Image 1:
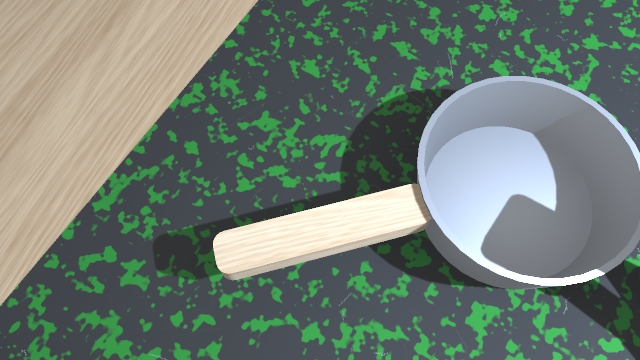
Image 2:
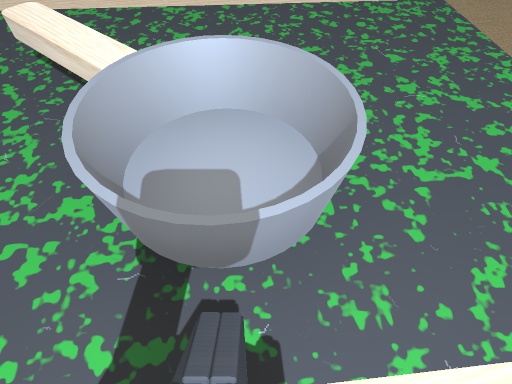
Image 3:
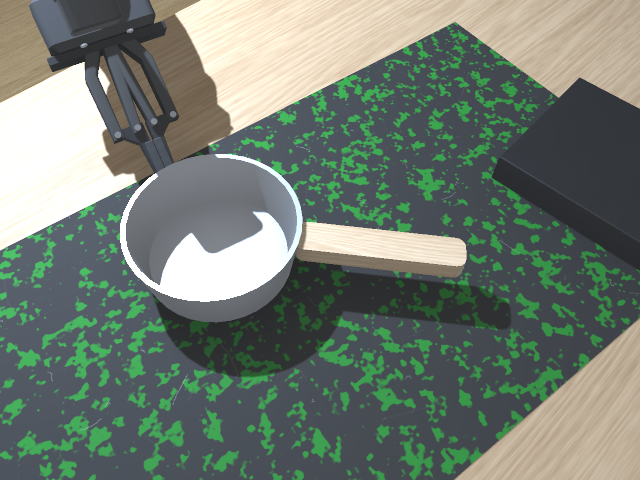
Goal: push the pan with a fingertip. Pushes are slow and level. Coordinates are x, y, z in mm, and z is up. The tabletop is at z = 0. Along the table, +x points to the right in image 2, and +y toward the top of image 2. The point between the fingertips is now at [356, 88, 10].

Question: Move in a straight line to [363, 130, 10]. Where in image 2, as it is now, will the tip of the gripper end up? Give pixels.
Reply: [245, 226]

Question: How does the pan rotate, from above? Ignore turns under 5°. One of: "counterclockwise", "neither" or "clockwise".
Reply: counterclockwise
